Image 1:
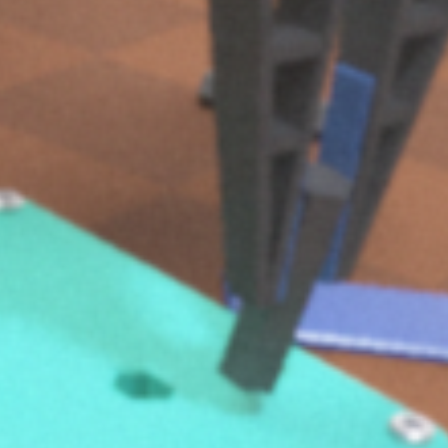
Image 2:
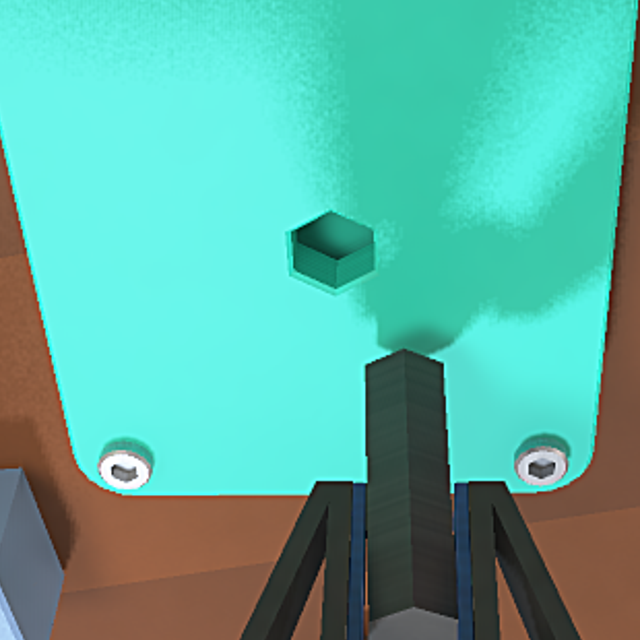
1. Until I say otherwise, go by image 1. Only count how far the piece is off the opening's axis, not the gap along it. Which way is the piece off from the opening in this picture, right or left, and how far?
Right, 12.5 mm

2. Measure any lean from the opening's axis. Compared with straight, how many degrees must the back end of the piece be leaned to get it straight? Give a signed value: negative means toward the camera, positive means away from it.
+4°

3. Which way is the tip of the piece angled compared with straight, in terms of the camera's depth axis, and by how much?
Away from the camera, 4°

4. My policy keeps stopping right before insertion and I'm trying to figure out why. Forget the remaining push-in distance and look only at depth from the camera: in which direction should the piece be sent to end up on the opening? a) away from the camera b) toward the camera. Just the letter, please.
a

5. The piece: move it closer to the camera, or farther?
Farther

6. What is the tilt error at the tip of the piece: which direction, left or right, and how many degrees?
Left, 8°

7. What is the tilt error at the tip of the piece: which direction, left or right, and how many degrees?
Left, 8°
